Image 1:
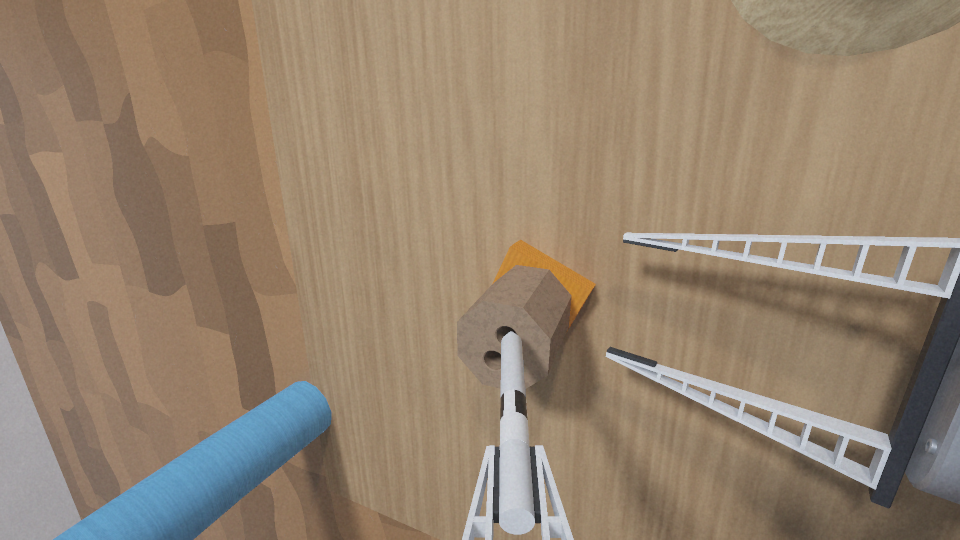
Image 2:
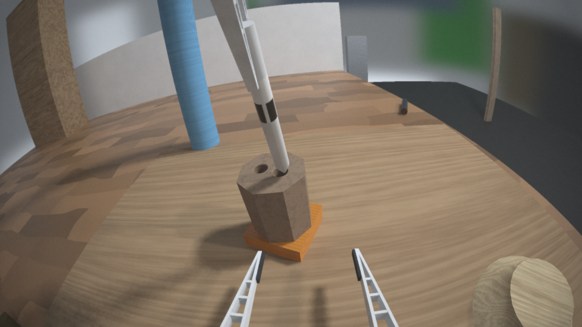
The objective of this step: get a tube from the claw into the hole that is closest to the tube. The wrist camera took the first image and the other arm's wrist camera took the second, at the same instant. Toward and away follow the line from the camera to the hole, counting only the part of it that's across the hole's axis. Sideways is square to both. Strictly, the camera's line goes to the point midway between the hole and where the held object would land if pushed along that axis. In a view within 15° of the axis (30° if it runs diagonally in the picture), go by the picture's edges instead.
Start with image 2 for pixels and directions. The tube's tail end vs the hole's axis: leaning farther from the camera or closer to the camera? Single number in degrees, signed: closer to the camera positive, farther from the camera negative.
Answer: 18

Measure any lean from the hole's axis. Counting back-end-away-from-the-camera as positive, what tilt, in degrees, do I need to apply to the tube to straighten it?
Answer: 18 degrees
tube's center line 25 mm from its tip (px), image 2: (277, 147)
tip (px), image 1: (511, 333)
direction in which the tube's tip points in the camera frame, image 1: [0.05, -0.36, 0.93]
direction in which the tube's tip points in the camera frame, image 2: [0.14, 0.58, 0.80]

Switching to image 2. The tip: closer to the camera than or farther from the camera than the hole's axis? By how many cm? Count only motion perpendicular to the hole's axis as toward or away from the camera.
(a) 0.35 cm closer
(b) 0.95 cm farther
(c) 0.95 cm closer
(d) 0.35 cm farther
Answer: a
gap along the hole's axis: 0.19 cm
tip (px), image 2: (284, 171)
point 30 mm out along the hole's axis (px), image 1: (484, 370)
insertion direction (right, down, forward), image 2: [0.14, 0.81, 0.57]
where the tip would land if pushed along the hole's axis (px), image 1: (512, 331)
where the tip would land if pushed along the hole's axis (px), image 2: (284, 173)
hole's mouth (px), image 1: (506, 337)

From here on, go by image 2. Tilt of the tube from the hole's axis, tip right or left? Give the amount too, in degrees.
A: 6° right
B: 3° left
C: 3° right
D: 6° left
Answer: C
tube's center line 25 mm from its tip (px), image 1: (512, 363)
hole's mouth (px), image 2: (279, 171)

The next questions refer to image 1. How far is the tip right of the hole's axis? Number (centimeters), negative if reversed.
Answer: 0.10
